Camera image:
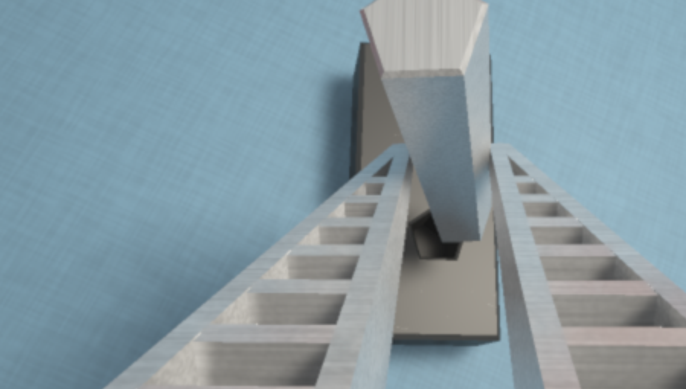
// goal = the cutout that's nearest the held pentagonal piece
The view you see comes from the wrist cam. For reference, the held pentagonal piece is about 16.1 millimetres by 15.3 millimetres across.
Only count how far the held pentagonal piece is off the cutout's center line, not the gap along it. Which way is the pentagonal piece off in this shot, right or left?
It's off to the right.
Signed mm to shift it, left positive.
1.3 mm
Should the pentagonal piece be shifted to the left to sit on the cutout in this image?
Yes
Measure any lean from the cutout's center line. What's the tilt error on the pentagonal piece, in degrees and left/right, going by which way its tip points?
17° right
